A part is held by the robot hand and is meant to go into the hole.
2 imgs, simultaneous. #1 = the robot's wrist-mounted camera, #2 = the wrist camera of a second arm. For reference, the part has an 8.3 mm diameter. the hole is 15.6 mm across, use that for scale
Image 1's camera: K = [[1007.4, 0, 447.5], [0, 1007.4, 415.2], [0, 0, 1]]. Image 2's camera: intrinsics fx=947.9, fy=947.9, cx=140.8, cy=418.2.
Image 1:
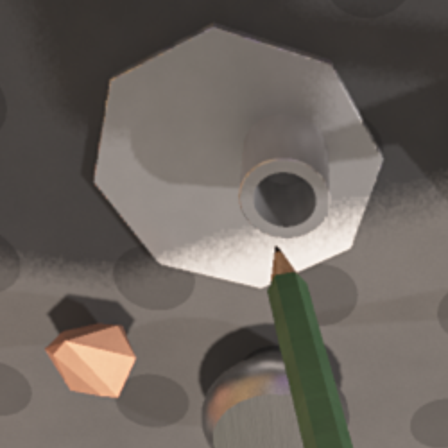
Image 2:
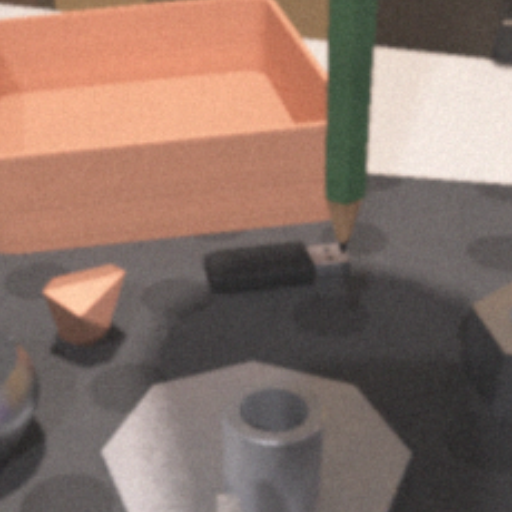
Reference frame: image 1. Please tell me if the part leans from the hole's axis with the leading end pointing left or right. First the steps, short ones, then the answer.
Leading end at [276, 246]
50 mm back along its center line: [318, 407]
If it were straight, that would be at [271, 403]
The difference has a component of 46.5 px right
At about 5.69 px/mm, that's 46.5 / 5.69 = 8.2 mm
Its back end leans asin(8.2 / 50) = 9° that way, so its leading end points left
Final answer: left

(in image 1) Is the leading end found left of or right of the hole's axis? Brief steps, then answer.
Leading end at [276, 246], hole at [284, 200]
Gap along the axis ≈ 40.0 mm
Pushed straight in, it lands at [279, 155]
Its miss has a component of 6.7 px left
Scale that way ≈ 4.13 px/mm
Offset = 6.7 / 4.13 = 1.6 mm
Final answer: left

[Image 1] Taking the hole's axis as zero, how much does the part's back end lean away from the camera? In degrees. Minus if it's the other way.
+1

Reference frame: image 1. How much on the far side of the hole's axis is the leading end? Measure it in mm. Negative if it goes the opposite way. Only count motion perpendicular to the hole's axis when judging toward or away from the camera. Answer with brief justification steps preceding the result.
Image 1: leading end at [276, 246], hole at [284, 200]
Image 2: leading end at [342, 252], hole at [273, 409]
Let g be the gap along the axis, d the offset away from image 1's camera, and s the offset to the right in image 1
s ≈ -1.6 mm
In image 1 it looks 9.8 mm out along the axis: 0.51 g + 0.86 d + 0.01 s = 9.8
In image 2 it looks 31.2 mm out along the axis: 0.78 g + 0.07 d - 0.63 s = 31.2
Solving: g = 39.8 mm, d = -12.2 mm
Final answer: -12.2
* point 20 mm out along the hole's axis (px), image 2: [276, 336]
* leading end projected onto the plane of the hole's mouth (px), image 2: [329, 411]
